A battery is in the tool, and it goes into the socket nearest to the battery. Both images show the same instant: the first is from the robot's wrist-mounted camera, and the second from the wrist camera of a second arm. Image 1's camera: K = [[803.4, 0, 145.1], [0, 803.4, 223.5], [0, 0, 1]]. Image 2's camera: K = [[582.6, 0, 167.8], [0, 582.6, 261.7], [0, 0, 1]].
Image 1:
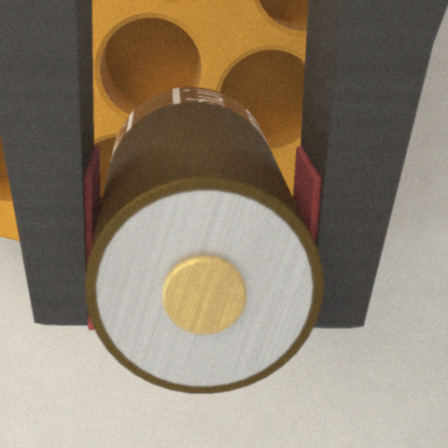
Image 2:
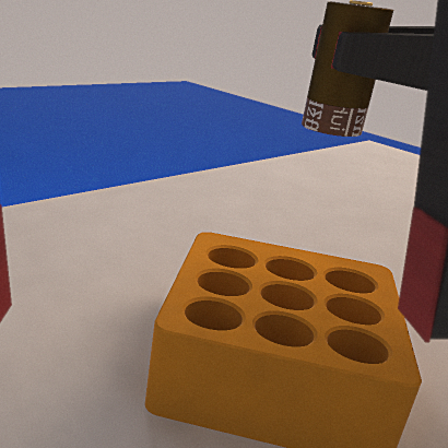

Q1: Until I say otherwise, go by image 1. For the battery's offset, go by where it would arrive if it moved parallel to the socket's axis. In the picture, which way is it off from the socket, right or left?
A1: right
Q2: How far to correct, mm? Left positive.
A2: 7.8 mm
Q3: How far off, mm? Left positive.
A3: -7.8 mm
